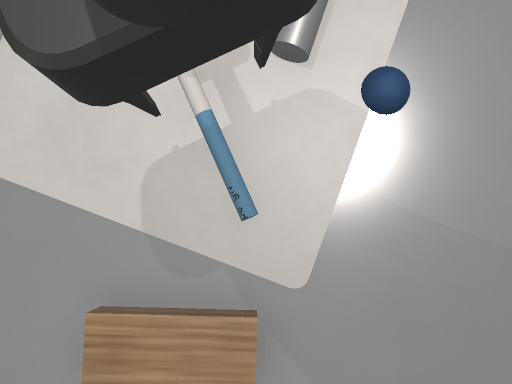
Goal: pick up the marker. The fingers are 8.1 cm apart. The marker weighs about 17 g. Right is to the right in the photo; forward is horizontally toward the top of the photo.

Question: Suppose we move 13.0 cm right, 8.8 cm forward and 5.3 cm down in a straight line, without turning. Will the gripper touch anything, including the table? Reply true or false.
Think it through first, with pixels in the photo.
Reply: Path of the gripper's tip: (207, 85) to (362, 10)
Height above the table: 6.9 cm to 1.6 cm
After 12.1 cm, a finger hits the solid steel rod at (279, 40).
Answer: true
